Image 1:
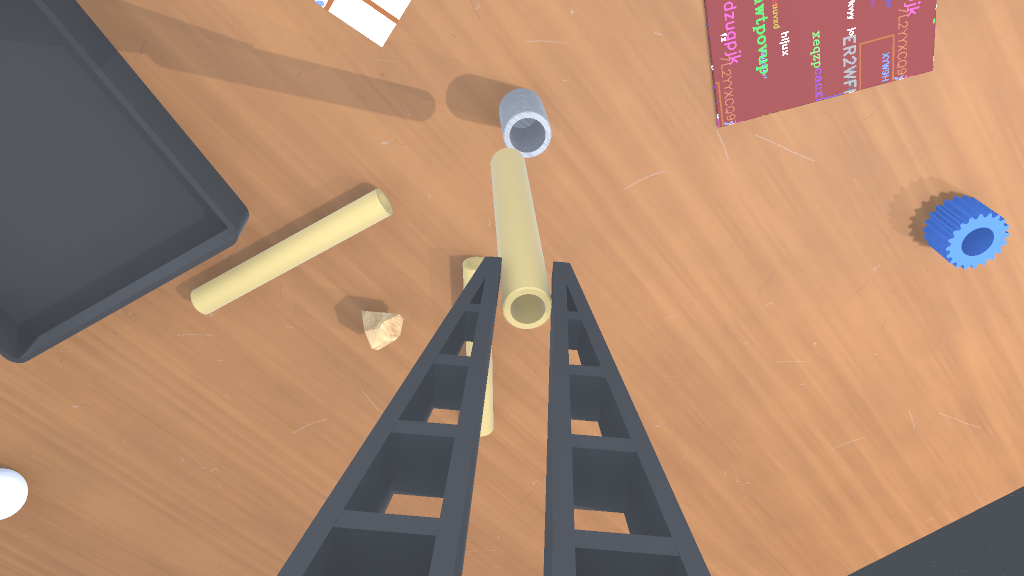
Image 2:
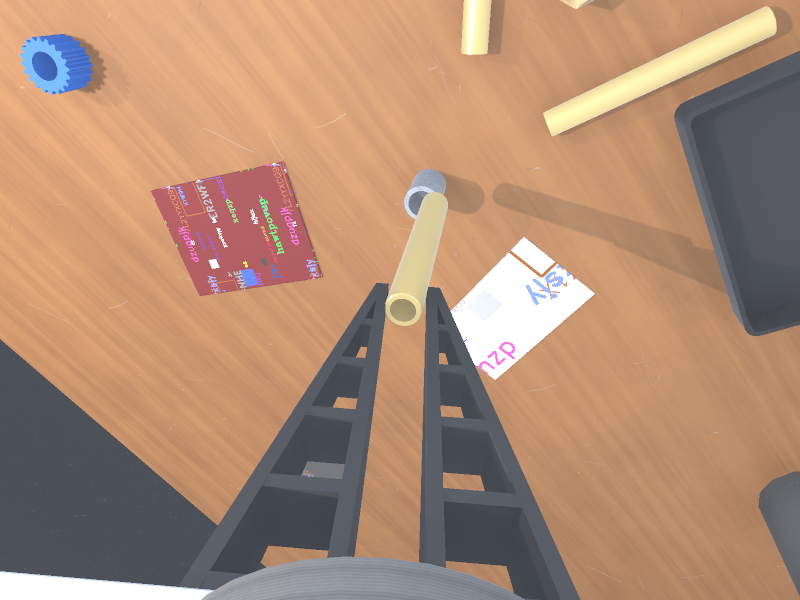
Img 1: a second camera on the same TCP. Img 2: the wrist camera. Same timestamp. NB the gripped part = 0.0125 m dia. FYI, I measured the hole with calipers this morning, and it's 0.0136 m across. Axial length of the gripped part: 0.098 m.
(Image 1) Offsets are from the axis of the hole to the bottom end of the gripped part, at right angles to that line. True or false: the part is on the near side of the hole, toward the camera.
False
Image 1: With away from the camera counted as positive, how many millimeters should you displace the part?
-4 mm
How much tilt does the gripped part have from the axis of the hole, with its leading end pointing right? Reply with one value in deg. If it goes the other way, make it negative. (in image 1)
1
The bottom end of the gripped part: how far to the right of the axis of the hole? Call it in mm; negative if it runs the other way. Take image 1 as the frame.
-9
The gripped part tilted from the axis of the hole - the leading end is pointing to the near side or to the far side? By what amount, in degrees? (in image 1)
far side, 1 deg
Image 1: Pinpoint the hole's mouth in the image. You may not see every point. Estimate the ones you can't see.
[527, 135]
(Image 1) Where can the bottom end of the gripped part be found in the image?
[507, 164]
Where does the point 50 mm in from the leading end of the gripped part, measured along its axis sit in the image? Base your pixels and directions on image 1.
[516, 224]
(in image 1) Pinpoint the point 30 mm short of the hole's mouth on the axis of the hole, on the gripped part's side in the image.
[535, 165]
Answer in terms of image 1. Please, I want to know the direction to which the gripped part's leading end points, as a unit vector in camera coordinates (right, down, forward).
[-0.06, -0.51, 0.86]
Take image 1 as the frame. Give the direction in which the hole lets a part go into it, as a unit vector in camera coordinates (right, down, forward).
[-0.07, -0.52, 0.85]
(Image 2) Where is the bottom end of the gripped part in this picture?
[435, 204]
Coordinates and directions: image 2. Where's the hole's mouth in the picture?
[421, 203]
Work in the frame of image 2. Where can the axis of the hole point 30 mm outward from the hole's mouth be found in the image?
[412, 226]
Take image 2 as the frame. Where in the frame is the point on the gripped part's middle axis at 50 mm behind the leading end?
[421, 248]
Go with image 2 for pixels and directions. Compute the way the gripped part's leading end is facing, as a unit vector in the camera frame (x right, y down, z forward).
[0.17, -0.51, 0.85]
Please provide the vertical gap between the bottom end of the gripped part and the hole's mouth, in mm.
15 mm
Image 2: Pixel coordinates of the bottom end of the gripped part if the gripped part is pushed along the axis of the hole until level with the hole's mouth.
[438, 194]
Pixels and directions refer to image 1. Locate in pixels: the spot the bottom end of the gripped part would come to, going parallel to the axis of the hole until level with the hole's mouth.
[505, 149]
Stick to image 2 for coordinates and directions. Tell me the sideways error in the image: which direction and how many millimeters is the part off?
Right, 6 mm
